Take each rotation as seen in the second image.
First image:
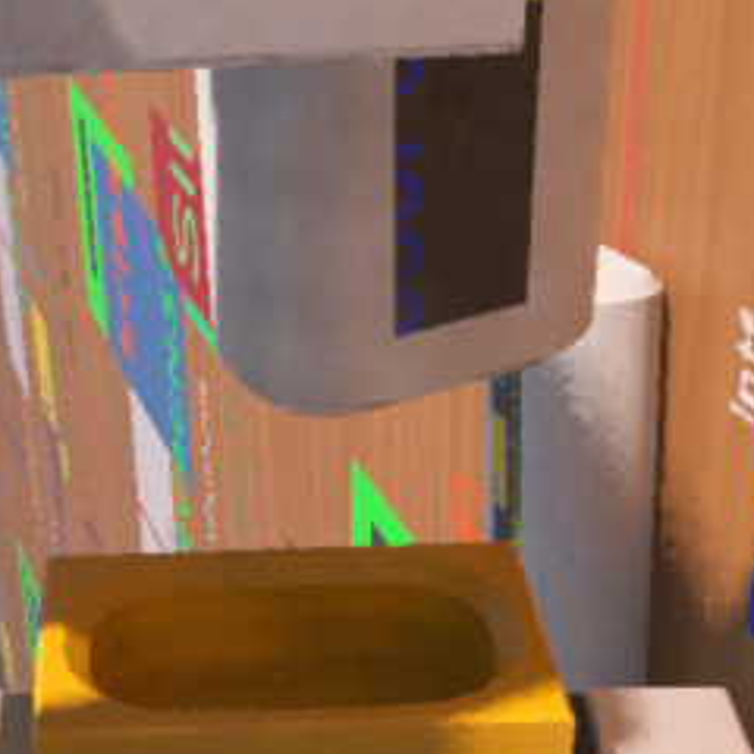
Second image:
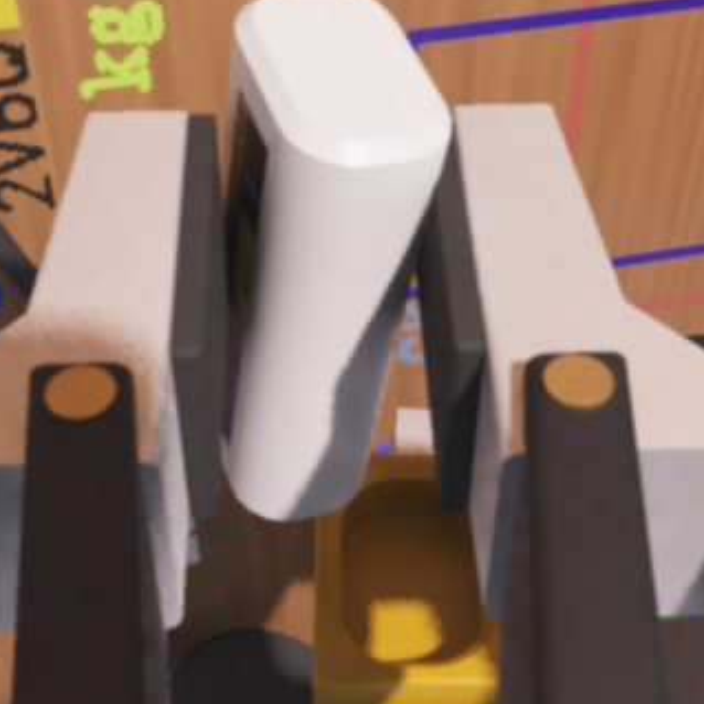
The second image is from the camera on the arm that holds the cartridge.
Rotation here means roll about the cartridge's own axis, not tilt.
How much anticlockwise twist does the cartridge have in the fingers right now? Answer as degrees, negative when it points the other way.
18
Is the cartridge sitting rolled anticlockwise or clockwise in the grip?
anticlockwise
